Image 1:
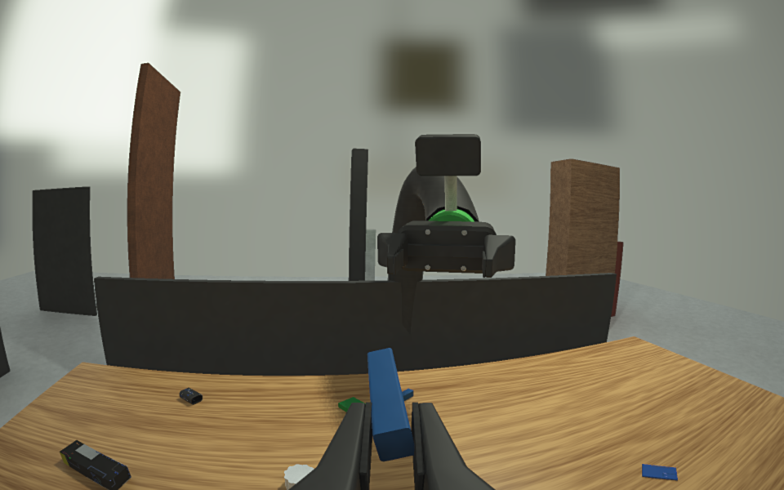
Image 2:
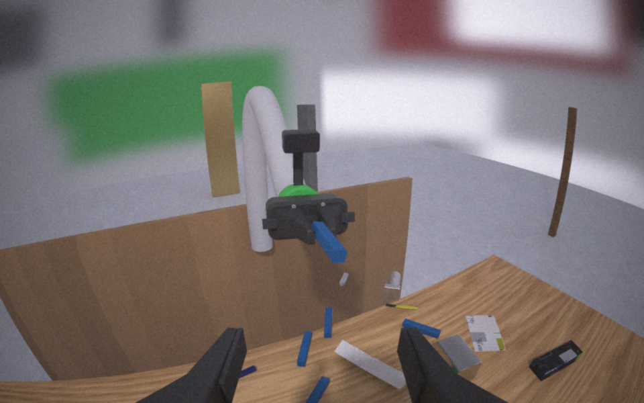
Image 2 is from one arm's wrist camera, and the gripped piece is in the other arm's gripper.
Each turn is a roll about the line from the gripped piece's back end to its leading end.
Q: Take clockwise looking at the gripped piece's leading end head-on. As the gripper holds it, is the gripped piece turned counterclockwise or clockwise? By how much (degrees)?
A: Clockwise, 12 degrees
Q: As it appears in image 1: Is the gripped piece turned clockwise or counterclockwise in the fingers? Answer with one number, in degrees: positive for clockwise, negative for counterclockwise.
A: -12
